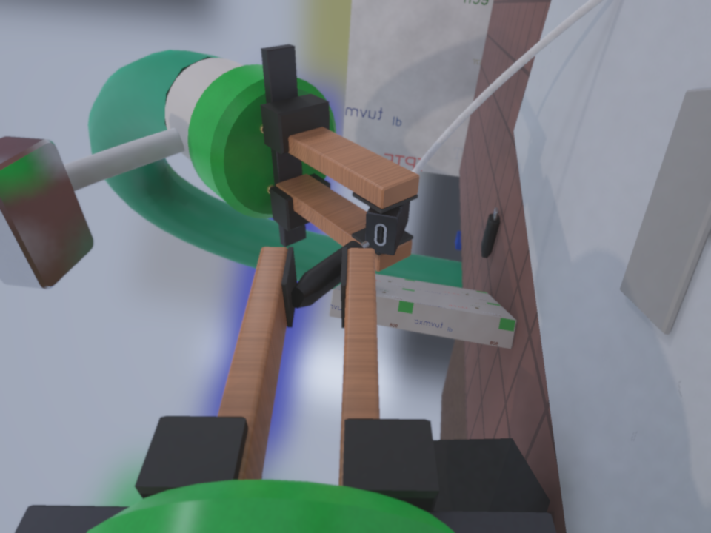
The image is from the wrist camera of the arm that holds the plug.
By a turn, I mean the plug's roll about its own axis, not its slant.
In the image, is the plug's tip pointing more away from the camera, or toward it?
away
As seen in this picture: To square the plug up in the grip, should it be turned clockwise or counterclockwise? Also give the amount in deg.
counterclockwise, 28°
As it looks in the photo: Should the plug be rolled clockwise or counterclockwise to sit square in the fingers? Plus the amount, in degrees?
counterclockwise, 28°
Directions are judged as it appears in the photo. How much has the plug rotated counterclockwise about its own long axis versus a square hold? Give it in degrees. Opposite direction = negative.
-28
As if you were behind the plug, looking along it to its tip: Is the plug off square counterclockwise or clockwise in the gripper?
clockwise
